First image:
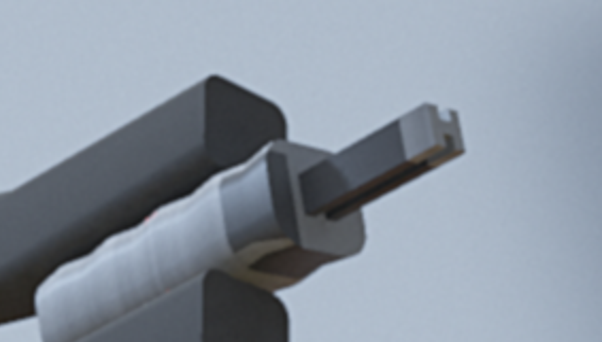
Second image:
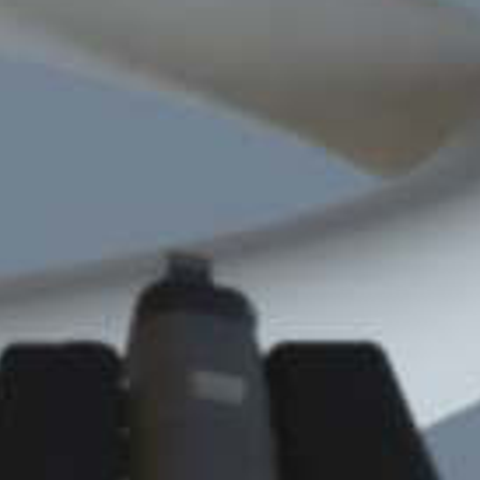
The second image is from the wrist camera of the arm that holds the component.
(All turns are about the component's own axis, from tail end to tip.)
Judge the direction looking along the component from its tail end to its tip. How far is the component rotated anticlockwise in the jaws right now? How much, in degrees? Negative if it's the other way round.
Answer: -12
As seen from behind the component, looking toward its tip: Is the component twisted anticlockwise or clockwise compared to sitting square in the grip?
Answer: clockwise
